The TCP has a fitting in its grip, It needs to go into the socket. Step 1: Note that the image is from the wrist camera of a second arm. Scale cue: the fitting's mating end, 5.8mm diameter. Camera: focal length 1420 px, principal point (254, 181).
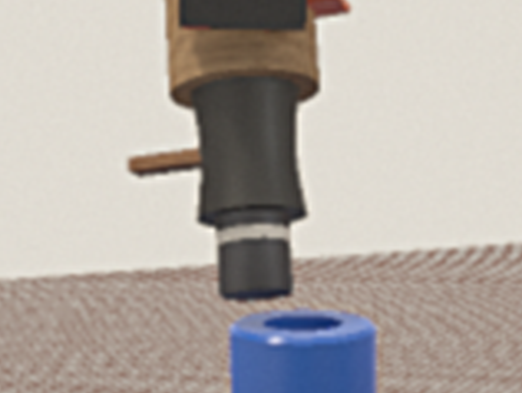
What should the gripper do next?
Swing the fitting's rear end 3 deg right and 20 deg closer to the camera, pivoting on its leading end. Shift the fitting 3.5 mm right. Then slide it straight in.

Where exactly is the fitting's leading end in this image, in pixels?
(256, 295)

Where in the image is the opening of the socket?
(302, 323)

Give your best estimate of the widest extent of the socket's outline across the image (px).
80

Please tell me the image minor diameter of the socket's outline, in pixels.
17

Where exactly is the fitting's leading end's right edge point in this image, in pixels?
(294, 293)

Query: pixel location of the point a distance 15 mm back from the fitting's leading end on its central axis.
(245, 107)

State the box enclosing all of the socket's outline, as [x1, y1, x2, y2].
[262, 314, 342, 331]

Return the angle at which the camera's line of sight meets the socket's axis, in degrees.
78

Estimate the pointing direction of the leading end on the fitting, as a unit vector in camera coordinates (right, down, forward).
[0.06, 0.97, -0.24]

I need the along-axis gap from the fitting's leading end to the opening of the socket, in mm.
2.2

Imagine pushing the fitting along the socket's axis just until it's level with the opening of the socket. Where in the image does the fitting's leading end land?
(257, 324)

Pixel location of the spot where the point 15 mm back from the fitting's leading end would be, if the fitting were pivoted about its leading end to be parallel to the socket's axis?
(254, 98)

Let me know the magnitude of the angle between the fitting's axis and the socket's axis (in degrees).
20
